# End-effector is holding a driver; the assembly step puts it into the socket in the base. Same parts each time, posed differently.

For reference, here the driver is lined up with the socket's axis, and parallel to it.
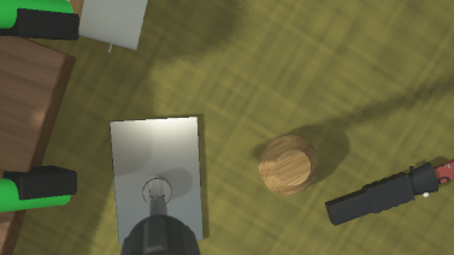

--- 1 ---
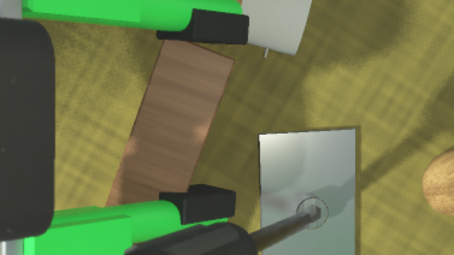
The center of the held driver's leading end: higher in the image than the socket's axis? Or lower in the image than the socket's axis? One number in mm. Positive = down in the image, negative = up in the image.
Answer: 1.1
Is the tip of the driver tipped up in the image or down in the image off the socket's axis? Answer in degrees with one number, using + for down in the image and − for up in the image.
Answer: 2
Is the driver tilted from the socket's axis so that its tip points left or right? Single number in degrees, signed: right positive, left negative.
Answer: 28
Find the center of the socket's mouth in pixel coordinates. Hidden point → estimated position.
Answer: [312, 213]
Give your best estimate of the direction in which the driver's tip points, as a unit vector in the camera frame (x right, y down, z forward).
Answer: [0.43, -0.17, 0.89]

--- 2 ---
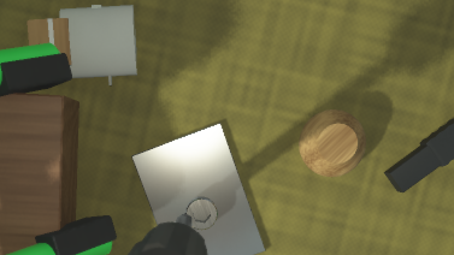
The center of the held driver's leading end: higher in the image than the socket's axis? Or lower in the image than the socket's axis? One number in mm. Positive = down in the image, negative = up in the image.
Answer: 2.4
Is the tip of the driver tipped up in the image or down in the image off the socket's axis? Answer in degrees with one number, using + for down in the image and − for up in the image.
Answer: -1
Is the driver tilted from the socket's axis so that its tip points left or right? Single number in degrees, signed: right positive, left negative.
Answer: 2
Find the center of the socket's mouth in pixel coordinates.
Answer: [201, 214]
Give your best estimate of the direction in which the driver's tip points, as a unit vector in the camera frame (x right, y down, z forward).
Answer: [0.04, -0.17, 0.98]

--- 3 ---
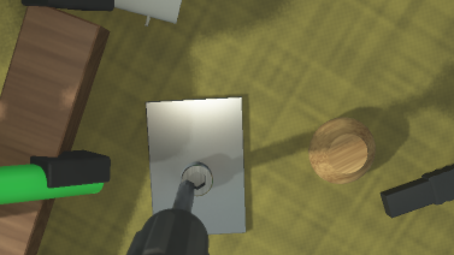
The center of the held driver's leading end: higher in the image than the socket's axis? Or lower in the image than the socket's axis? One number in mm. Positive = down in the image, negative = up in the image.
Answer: 2.1
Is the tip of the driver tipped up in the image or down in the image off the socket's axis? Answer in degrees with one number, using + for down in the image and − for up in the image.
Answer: -2
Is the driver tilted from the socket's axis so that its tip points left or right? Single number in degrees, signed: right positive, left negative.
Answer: 4
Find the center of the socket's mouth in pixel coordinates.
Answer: [197, 180]
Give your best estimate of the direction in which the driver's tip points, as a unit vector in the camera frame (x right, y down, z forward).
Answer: [0.05, -0.28, 0.96]

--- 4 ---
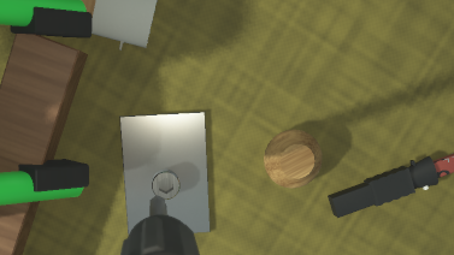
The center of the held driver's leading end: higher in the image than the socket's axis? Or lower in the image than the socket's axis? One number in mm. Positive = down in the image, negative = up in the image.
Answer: 1.4
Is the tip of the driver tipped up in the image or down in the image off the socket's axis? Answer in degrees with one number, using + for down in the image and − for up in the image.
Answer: 0
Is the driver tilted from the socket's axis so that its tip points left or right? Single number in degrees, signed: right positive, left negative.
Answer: 0
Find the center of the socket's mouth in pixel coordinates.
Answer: [165, 185]
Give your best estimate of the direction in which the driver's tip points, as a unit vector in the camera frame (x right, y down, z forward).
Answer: [-0.05, -0.23, 0.97]

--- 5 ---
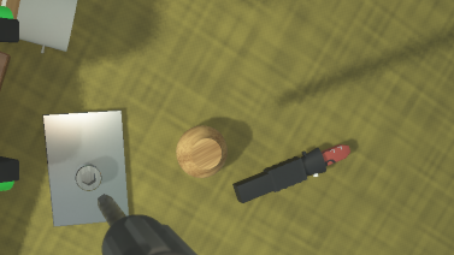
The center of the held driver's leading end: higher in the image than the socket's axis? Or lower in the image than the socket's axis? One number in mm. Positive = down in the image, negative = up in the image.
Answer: -0.3
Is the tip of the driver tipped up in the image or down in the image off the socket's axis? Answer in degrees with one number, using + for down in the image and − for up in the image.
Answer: 0
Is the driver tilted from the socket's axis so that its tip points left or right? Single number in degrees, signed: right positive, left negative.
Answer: 0
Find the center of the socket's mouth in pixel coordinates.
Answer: [88, 178]
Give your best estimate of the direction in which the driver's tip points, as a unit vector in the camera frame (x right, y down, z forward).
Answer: [-0.22, -0.23, 0.95]

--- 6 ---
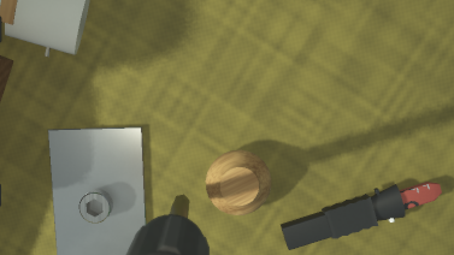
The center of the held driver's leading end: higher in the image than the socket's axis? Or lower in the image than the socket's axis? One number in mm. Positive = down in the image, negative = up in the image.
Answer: -3.0
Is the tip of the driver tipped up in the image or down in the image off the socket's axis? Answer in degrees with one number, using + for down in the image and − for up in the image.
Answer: 0
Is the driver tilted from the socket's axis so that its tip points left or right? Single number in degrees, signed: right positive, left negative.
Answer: 0
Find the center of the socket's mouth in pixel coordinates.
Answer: [94, 207]
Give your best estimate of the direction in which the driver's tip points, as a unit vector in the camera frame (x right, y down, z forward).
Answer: [0.03, -0.23, 0.97]

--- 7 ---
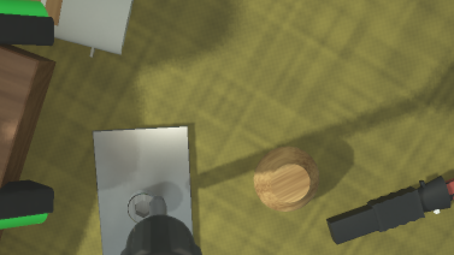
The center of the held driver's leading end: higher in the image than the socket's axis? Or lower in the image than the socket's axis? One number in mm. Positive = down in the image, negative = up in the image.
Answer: -2.7
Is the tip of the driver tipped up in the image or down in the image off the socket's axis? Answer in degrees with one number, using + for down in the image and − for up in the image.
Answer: 1
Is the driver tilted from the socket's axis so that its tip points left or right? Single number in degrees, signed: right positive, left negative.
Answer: -2
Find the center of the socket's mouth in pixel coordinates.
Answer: [143, 209]
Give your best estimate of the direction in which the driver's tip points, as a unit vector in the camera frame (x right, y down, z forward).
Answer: [-0.05, -0.23, 0.97]
